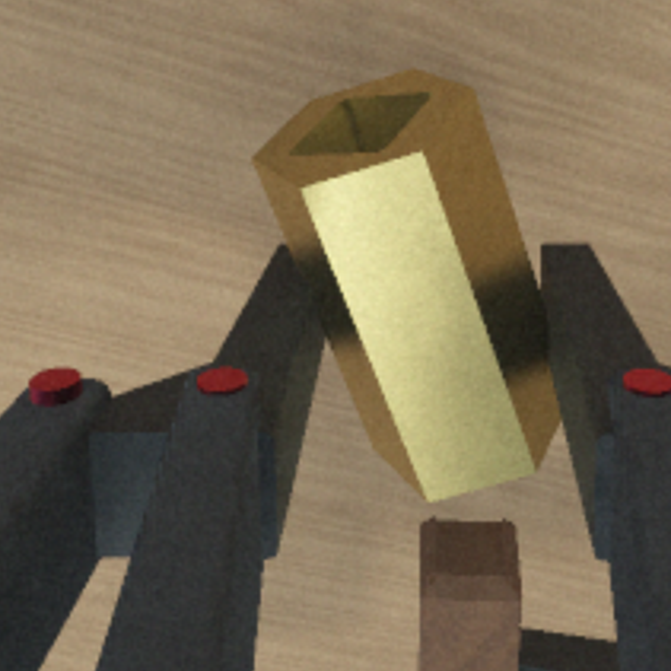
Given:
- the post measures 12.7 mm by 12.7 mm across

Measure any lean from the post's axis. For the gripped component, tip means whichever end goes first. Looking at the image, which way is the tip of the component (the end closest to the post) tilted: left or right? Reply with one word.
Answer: right
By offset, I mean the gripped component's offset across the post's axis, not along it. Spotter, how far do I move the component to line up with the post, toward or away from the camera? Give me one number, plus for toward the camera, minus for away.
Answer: +6.1 mm
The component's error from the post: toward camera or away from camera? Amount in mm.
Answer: Away from camera, 6.1 mm.
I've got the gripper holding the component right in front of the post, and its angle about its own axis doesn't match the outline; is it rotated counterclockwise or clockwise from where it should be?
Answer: It's rotated 26.5° clockwise from where it should be.
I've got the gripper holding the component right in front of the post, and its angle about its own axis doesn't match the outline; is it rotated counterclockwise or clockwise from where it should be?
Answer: It's rotated 26.5° clockwise from where it should be.
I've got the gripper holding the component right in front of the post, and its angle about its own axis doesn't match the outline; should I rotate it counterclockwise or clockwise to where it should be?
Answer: Rotate it 26.5° counterclockwise.
